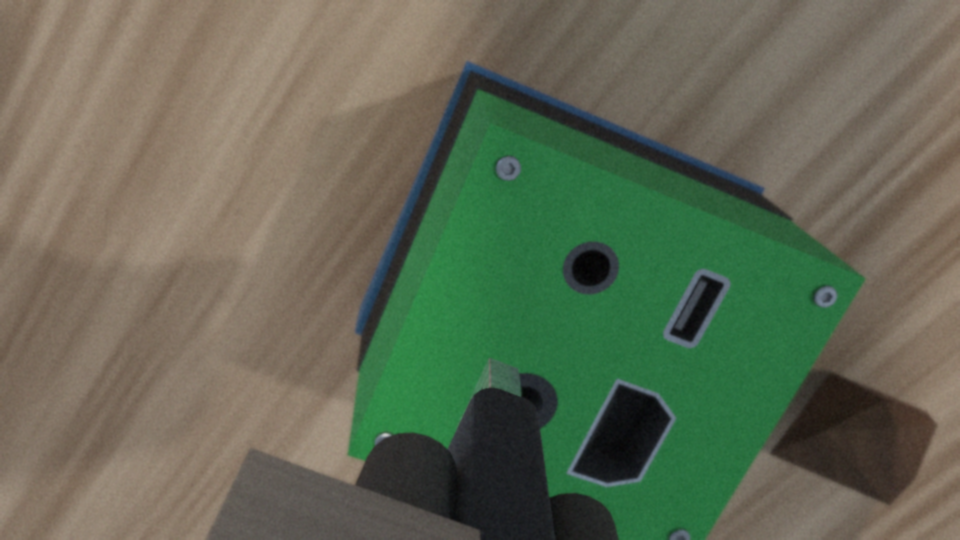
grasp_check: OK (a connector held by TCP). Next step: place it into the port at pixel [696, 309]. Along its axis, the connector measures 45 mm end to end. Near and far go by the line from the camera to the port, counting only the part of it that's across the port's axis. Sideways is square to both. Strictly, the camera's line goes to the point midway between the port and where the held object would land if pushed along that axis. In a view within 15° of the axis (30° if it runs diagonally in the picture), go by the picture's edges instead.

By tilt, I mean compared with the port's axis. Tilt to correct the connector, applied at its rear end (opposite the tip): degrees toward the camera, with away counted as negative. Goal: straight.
-4°
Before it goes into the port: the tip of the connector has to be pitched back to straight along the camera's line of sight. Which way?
Toward the lens
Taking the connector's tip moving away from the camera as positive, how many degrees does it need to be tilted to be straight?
-4°
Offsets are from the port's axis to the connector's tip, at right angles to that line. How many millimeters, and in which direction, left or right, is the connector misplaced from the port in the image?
35.1 mm, left
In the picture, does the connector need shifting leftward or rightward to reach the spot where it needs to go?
It needs shifting rightward.
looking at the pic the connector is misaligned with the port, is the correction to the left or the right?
to the right
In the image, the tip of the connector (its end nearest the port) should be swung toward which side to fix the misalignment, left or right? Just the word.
left
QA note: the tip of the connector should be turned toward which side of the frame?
Left
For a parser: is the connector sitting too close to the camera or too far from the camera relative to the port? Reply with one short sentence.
It is too close to the camera.
